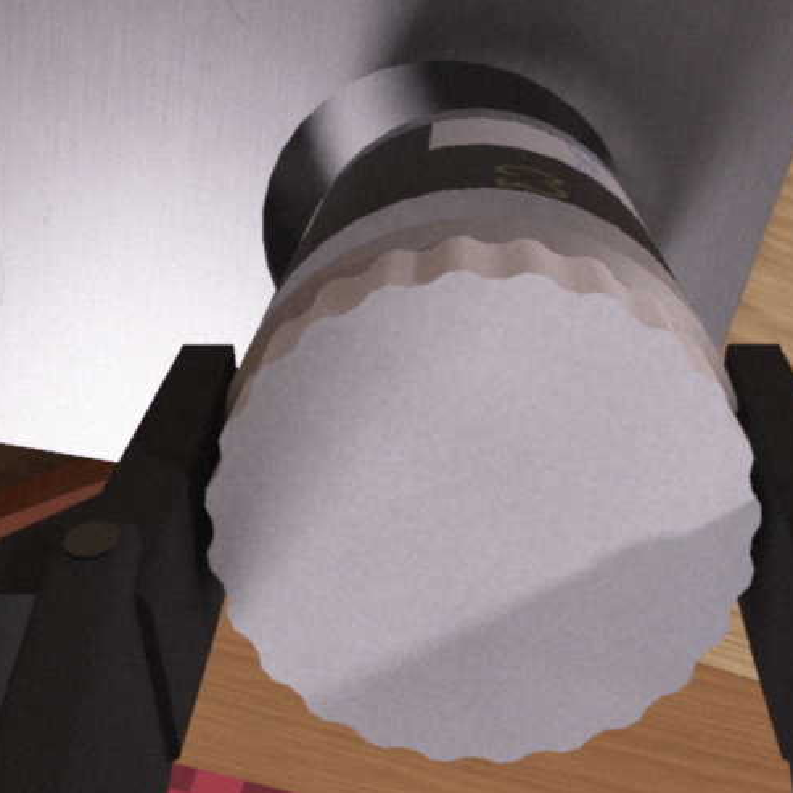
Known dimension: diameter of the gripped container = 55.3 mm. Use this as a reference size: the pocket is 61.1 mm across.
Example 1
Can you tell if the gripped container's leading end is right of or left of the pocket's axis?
Right

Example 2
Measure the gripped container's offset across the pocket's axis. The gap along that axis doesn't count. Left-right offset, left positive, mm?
-5 mm

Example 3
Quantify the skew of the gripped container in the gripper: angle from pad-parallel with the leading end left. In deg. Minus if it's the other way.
1

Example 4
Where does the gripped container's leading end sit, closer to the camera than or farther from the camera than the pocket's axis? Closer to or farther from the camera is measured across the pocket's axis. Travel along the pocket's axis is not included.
Farther

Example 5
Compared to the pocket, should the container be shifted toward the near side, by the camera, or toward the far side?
Toward the near side, 3 mm.

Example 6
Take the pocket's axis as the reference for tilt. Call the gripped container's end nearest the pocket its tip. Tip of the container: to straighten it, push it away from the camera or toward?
Toward

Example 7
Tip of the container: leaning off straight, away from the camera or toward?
Away

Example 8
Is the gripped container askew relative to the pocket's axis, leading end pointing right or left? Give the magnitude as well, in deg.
0 degrees

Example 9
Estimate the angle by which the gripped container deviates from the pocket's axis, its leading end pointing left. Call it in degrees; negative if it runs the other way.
0
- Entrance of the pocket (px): (446, 243)
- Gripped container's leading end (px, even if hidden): (475, 279)
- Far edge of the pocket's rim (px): (443, 397)
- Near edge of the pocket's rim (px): (451, 60)
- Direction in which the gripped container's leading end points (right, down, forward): [-0.01, -0.37, 0.93]
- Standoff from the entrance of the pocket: 7 mm
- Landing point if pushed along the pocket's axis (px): (475, 260)
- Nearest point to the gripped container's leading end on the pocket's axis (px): (445, 261)
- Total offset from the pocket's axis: 6 mm
